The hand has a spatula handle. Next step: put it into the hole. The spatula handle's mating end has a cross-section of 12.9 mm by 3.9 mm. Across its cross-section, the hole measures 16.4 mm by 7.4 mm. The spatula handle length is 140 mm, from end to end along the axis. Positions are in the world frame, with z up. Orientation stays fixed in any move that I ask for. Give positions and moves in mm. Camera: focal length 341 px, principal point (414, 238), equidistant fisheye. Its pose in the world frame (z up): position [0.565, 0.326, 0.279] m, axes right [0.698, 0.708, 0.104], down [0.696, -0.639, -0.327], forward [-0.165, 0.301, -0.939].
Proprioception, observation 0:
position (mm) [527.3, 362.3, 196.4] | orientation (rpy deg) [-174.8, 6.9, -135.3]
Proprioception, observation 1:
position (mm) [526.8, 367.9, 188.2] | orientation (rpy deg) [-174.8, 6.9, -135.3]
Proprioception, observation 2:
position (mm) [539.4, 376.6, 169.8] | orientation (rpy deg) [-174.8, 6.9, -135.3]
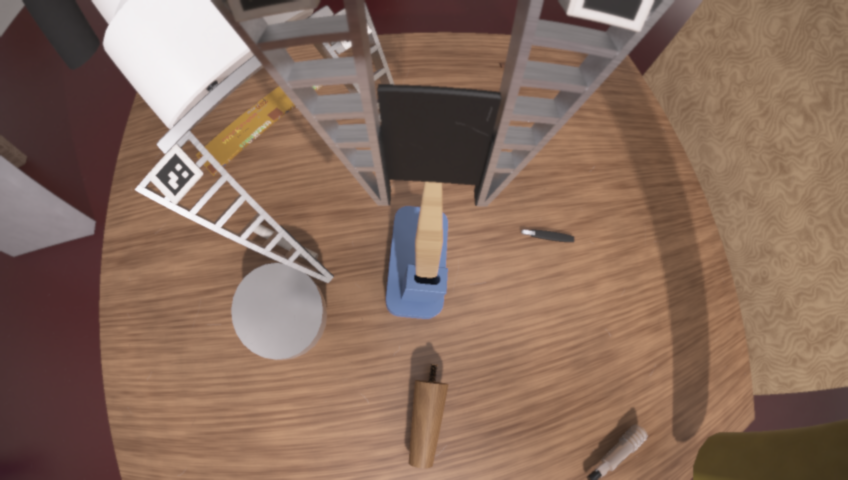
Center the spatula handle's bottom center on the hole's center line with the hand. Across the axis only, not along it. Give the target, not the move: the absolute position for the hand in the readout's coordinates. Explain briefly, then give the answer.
Now at [539.4, 376.6, 169.8]
Move by [1.6, -0.3, 0.0]
x: 539.4 + 1.6 = 541.0
y: 376.6 - 0.3 = 376.3
z: 169.8 + 0.0 = 169.8
Answer: [541.0, 376.3, 169.8]

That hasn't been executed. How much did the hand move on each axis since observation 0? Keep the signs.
[12.1, 14.3, -26.6]

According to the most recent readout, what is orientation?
[-174.8, 6.9, -135.3]
